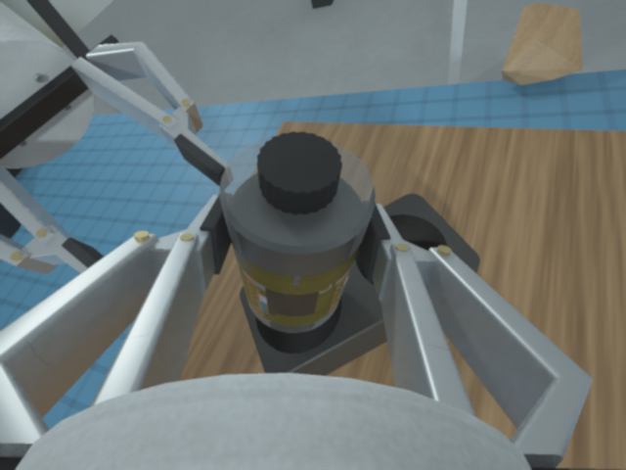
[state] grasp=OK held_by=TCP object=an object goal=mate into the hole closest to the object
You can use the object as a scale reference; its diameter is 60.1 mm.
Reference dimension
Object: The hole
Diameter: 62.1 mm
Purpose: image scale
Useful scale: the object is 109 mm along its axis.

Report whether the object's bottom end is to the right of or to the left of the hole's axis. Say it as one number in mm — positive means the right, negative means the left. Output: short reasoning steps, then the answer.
Bottom at (293, 286), hole at (297, 307)
Gap along the axis ≈ 21.9 mm
Pushed straight in, it lands at (303, 300)
Its miss has a component of 6.6 px to the right
Scale that way ≈ 1.39 px/mm
Offset = 6.6 / 1.39 = 4.7 mm
Answer: 4.7
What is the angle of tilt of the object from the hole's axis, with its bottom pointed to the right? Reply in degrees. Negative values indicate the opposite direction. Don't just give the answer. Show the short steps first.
Bottom at (293, 286)
50 mm back along its center line: (295, 246)
If it were straight, that would be at (262, 246)
The difference has a component of 31.4 px to the right
At about 1.86 px/mm, that's 31.4 / 1.86 = 16.9 mm
Its back end leans asin(16.9 / 50) = 20° that way, so its bottom points to the left
Answer: -20
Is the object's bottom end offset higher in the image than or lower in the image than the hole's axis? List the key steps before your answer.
Bottom at (293, 286), hole at (297, 307)
Gap along the axis ≈ 21.9 mm
Pushed straight in, it lands at (303, 300)
Its miss has a component of 6.8 px toward the top of the picture
Scale that way ≈ 1.36 px/mm
Offset = 6.8 / 1.36 = 5.0 mm
Answer: higher
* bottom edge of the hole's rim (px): (296, 353)
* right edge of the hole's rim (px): (341, 302)
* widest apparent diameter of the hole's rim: 91 px
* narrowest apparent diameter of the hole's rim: 80 px
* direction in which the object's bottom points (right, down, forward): [-0.06, 0.52, 0.85]
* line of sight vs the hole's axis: 28°
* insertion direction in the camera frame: [0.28, 0.52, 0.81]
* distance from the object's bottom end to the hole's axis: 6.9 mm
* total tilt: 20°
